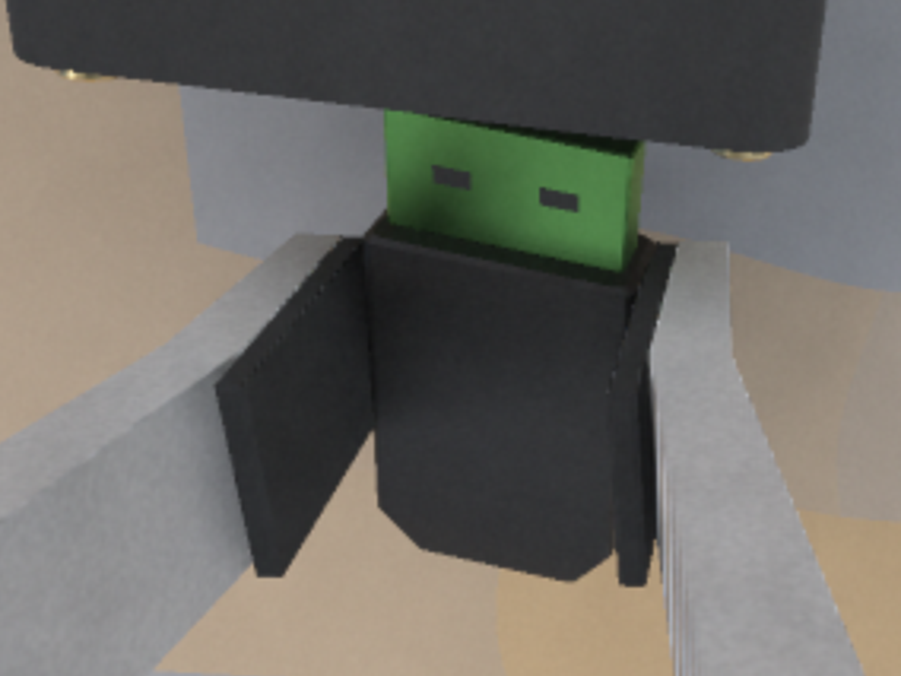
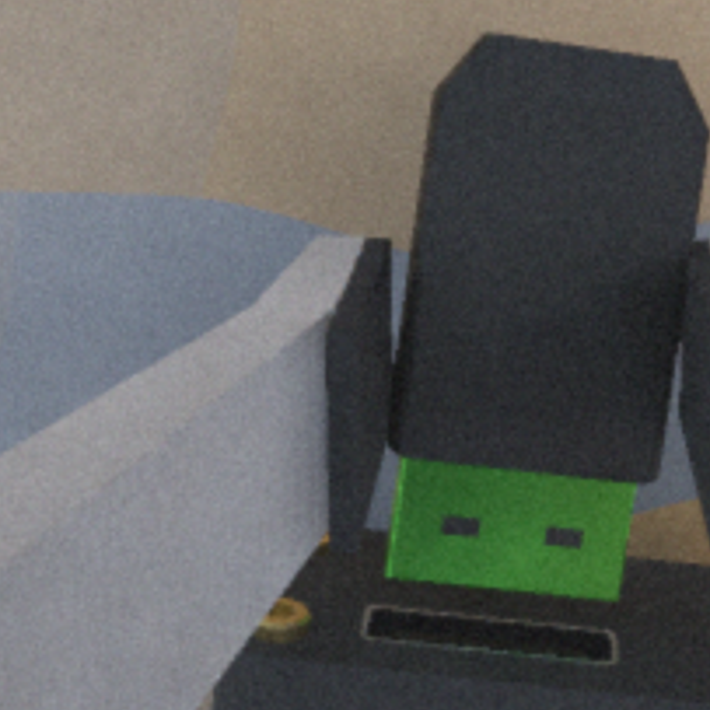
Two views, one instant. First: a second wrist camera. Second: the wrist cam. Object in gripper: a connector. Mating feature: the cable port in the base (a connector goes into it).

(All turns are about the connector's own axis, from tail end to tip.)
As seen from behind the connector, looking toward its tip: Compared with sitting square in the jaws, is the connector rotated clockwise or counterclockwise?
counterclockwise
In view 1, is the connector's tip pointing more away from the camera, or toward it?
toward
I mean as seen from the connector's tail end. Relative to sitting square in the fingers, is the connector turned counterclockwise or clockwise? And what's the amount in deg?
counterclockwise, 8 degrees
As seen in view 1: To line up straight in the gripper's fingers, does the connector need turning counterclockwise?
yes
